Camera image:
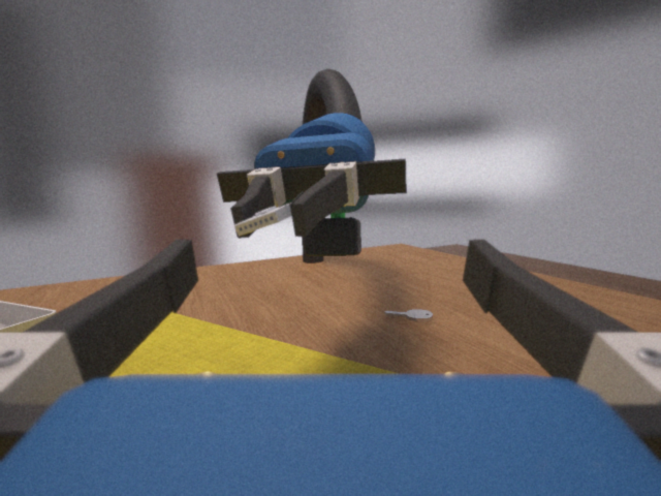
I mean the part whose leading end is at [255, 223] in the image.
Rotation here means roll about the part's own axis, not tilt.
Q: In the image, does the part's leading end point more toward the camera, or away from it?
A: toward

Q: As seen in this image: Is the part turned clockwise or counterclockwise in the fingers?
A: counterclockwise

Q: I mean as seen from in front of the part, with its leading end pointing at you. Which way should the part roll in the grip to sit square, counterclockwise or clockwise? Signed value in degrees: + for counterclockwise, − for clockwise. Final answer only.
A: -17

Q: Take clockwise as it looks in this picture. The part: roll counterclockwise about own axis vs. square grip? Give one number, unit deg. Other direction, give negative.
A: 17
